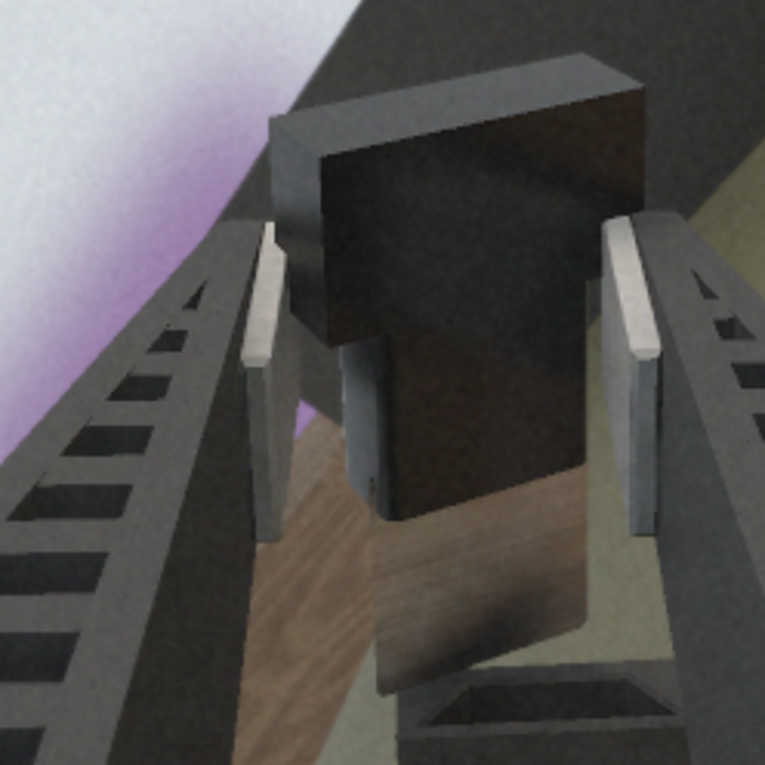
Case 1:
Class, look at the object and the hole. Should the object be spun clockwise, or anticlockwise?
clockwise
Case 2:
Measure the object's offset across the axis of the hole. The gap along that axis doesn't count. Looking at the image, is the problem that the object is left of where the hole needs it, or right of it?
It's left of it.
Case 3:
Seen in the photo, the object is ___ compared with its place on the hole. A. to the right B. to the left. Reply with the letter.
B
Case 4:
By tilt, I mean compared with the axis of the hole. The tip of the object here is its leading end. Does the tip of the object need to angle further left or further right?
Further right
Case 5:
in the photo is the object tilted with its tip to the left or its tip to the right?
left
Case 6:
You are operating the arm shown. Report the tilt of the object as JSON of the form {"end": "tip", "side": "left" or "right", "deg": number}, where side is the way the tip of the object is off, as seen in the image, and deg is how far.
{"end": "tip", "side": "left", "deg": 2}
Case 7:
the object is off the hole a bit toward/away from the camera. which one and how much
away, 4.9 mm
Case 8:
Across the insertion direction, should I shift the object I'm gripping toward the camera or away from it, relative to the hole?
I should shift it toward the camera.
